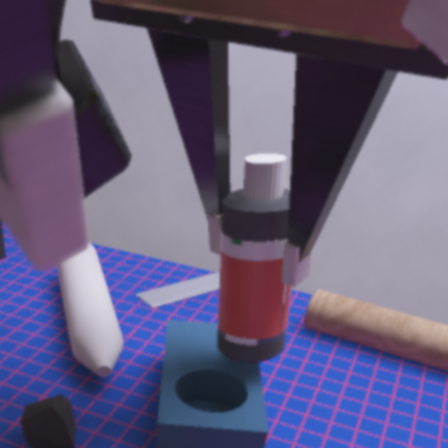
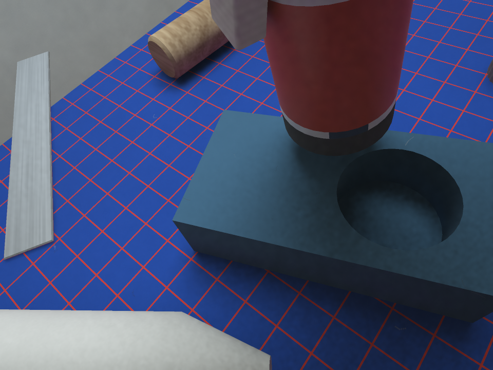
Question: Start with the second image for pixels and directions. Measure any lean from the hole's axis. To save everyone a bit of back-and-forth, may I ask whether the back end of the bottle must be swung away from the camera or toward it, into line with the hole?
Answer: Away
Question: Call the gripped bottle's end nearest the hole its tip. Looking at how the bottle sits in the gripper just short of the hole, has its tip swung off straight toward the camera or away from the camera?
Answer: Its tip has swung 5° away from the camera.
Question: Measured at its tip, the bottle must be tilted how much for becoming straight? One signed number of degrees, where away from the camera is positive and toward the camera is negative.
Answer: -5°
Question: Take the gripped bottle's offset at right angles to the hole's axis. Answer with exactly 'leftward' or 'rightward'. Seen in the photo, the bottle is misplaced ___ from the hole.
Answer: leftward
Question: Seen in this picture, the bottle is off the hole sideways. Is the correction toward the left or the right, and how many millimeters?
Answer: Toward the right, 19.2 mm
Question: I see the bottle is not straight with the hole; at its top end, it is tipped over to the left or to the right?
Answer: It is tipped to the left.
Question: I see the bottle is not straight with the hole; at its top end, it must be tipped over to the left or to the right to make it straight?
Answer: It must be tipped to the right.
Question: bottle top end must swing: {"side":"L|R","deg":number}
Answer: {"side":"R","deg":4}
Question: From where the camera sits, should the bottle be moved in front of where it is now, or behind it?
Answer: in front
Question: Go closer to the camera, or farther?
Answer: Closer.
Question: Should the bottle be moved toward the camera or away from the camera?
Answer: toward the camera
